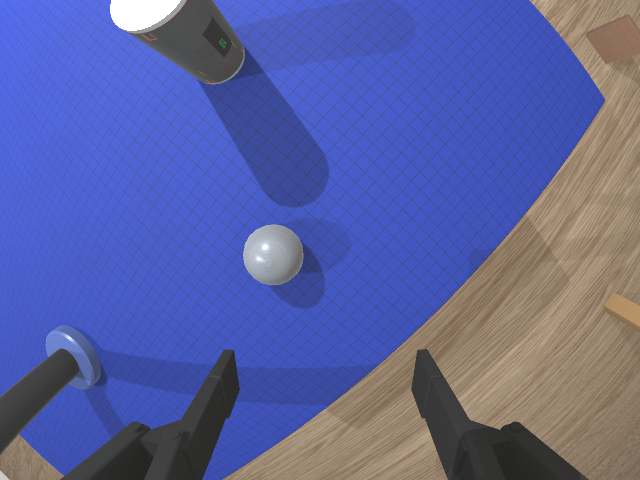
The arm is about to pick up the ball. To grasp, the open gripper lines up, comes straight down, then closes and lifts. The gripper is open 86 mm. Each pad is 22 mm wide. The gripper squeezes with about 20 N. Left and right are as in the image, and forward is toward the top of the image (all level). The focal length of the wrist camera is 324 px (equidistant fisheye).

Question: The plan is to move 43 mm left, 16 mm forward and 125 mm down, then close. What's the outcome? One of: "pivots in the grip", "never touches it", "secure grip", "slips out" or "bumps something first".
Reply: secure grip

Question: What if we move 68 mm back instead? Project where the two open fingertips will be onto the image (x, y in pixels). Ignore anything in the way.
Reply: (252, 458) and (396, 458)

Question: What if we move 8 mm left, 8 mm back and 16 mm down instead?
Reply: (232, 364) and (391, 365)
